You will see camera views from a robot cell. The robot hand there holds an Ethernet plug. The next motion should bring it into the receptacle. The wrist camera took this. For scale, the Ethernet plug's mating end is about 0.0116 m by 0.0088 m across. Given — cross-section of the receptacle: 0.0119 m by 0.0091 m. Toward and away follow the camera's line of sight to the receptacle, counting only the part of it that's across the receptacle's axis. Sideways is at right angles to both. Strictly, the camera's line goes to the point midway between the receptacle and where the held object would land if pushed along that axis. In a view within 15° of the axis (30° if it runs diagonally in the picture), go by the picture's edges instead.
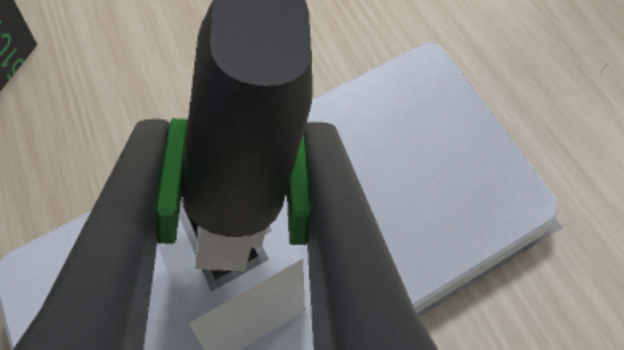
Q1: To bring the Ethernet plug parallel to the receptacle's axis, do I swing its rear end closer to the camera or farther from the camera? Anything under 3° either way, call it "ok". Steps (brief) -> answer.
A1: Leading end at x=221, y=229
30 mm back along its center line: x=247, y=95
If it were straight, that would be at x=195, y=141
The difference has a component of 29.5 px farther from the camera
At about 8.38 px/mm, that's 29.5 / 8.38 = 3.5 mm
Its rear end leans asin(3.5 / 30) = 7° that way, so its leading end points closer to the camera
Final answer: Closer
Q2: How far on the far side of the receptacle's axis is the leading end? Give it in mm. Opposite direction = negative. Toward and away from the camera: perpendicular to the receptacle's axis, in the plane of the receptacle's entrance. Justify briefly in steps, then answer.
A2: Leading end at x=221, y=229, receptacle at x=219, y=230
Gap along the axis ≈ 6.8 mm
Pushed straight in, it lands at x=226, y=243
Its miss has a component of 15.0 px closer to the camera
Scale that way ≈ 6.95 px/mm
Offset = 15.0 / 6.95 = 2.2 mm
Final answer: -2.2
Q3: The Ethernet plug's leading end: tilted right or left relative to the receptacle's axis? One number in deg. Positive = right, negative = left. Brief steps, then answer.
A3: Leading end at x=221, y=229
30 mm back along its center line: x=247, y=95
If it were straight, that would be at x=195, y=141
The difference has a component of 64.9 px right
At about 9.18 px/mm, that's 64.9 / 9.18 = 7.1 mm
Its rear end leans asin(7.1 / 30) = 14° that way, so its leading end points left
Final answer: -14
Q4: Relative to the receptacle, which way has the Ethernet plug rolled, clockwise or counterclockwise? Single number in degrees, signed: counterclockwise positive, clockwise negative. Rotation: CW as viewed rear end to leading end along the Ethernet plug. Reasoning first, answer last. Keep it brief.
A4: Across its leading end, its midline runs from x=189, y=227 to x=253, y=230
Matched to the receptacle, that would run from x=192, y=241 to x=250, y=217
So it's rolled about 27° clockwise
Final answer: -27
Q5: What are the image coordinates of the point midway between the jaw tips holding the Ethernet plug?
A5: x=236, y=132
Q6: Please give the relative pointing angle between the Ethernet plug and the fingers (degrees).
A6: 73°
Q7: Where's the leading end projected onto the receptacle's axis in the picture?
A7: x=215, y=215
